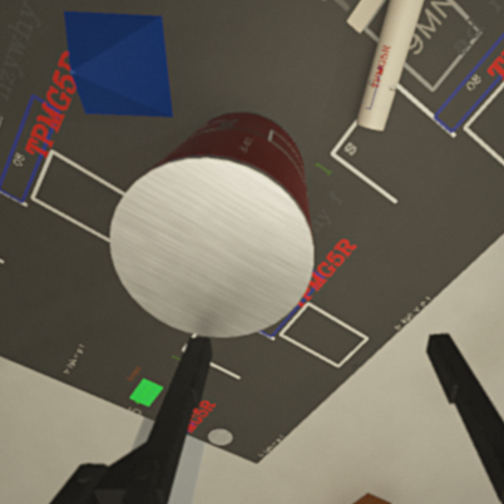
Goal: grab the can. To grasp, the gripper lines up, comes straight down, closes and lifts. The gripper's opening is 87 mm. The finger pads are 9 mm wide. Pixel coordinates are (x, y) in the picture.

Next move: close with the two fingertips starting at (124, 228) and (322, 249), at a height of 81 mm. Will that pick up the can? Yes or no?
Yes
